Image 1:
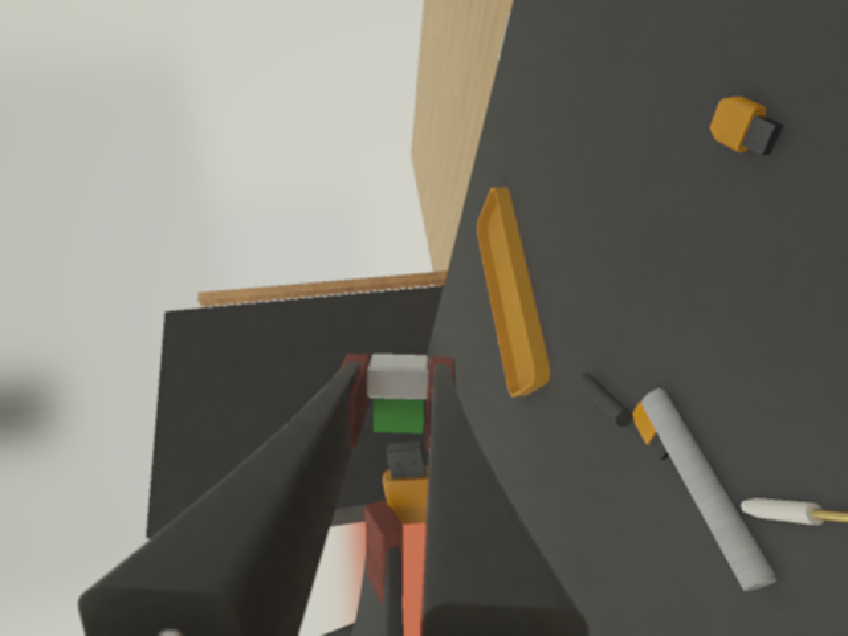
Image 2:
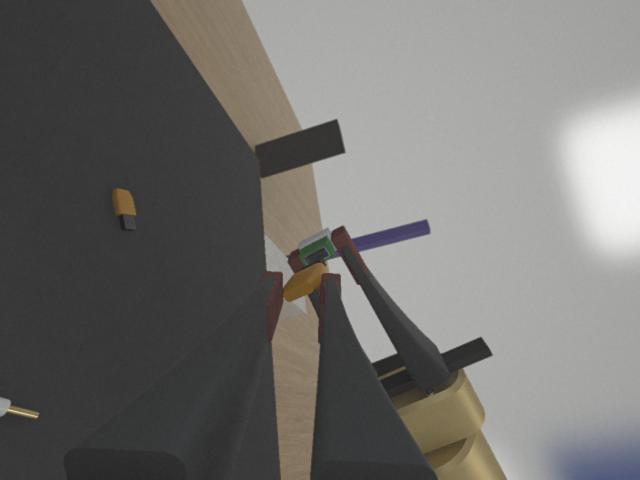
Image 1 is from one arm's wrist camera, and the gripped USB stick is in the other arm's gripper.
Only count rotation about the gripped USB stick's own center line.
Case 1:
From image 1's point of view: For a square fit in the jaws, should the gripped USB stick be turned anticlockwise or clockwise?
anticlockwise
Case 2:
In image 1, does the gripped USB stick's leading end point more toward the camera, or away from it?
toward
